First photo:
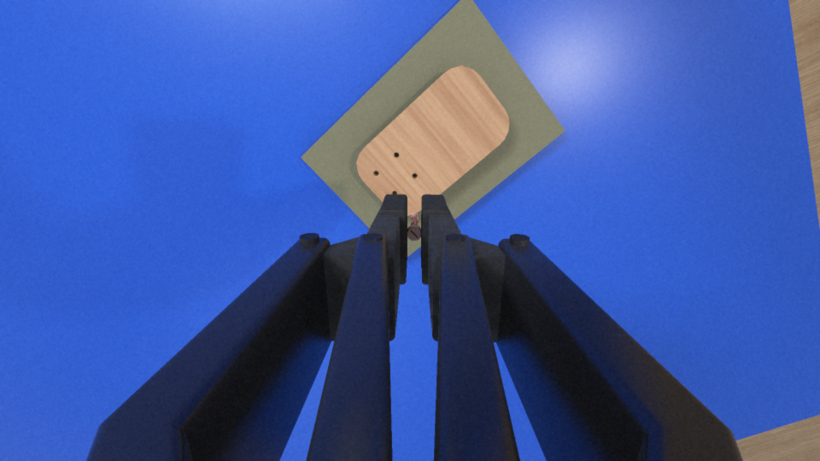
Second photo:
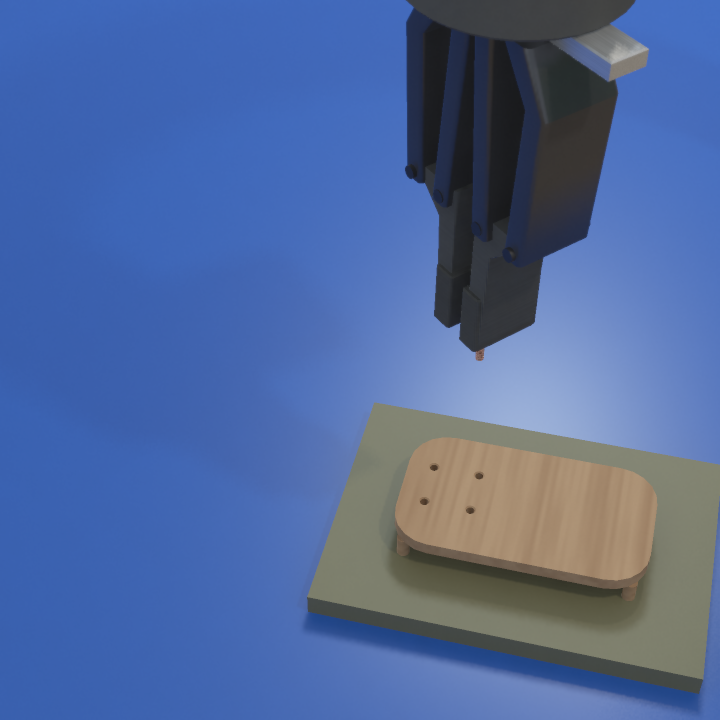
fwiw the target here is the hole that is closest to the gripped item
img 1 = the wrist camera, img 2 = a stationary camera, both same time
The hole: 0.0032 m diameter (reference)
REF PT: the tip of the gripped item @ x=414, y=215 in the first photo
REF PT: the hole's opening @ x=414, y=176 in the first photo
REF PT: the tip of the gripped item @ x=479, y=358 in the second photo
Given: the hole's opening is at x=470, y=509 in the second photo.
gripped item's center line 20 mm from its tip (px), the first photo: x=414, y=231
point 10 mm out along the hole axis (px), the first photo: x=414, y=179
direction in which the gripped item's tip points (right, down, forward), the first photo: [0.02, -0.34, 0.94]
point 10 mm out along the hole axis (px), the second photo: x=471, y=492
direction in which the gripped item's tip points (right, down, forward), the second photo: [0.02, 0.72, 0.70]
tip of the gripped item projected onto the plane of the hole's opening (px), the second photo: x=467, y=512
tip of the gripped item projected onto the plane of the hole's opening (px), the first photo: x=415, y=178
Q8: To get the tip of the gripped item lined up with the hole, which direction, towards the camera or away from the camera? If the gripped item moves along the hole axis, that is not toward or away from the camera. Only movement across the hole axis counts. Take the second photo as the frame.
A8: away
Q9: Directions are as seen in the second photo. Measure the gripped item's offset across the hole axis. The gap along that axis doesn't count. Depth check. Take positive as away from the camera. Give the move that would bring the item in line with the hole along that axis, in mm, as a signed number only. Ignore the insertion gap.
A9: +1.6
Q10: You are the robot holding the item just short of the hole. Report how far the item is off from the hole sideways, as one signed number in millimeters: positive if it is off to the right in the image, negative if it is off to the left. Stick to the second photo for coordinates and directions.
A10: -1.0 mm
